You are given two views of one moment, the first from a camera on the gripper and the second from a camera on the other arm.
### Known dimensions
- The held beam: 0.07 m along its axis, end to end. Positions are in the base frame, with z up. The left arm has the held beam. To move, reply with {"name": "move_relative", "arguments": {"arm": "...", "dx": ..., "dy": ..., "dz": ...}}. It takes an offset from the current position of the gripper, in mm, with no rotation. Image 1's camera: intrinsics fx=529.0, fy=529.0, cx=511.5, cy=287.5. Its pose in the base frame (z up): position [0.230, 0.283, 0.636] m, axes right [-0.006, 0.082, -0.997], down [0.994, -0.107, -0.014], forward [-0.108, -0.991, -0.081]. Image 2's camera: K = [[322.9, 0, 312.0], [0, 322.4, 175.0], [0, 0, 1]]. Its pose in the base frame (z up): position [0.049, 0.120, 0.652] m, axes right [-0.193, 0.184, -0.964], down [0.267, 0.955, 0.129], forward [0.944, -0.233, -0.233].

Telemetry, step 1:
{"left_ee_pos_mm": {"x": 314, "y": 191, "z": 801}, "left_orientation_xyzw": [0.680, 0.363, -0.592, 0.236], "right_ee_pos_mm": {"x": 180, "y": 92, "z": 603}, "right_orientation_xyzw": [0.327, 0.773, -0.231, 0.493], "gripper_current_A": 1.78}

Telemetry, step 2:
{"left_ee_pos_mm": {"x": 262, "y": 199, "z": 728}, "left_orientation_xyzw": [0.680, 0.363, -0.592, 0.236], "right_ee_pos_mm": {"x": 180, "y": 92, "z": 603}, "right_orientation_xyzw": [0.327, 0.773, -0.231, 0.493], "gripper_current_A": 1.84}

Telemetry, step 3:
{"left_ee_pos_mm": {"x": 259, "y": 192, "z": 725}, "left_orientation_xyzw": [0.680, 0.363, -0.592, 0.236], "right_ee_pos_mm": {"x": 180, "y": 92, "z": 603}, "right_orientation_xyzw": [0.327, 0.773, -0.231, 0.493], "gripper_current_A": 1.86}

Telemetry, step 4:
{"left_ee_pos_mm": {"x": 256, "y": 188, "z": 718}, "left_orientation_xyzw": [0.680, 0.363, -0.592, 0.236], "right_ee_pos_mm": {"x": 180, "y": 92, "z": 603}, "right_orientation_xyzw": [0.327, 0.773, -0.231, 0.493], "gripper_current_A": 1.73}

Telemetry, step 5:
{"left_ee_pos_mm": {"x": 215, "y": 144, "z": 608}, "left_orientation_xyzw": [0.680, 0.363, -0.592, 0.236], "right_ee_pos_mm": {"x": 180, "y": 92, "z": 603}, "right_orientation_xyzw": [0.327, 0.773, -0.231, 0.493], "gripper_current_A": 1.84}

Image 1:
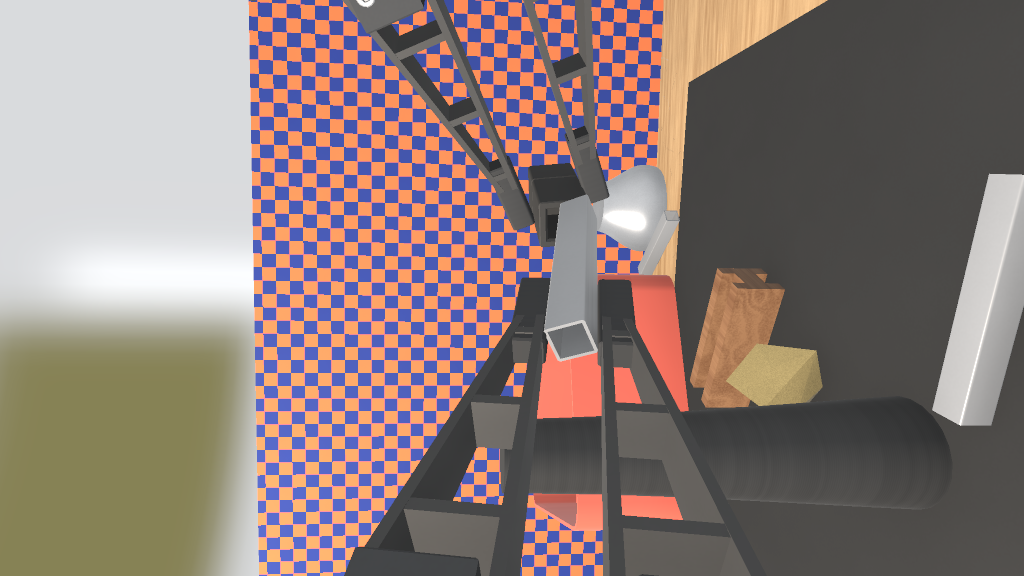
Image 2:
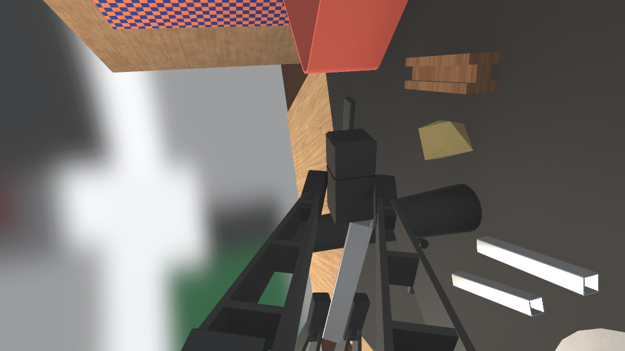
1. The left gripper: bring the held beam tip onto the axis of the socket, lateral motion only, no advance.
{"name": "move_relative", "arguments": {"arm": "left", "dx": 4, "dy": -3, "dz": 4}}
